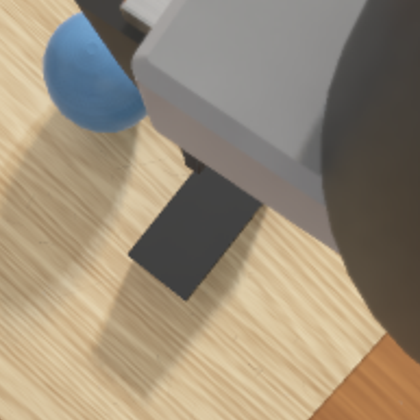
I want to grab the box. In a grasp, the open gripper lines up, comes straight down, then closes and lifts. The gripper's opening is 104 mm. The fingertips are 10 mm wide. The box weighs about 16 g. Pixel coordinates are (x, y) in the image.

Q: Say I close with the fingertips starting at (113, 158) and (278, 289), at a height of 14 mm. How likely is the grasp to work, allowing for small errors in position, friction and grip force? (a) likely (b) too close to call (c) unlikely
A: a
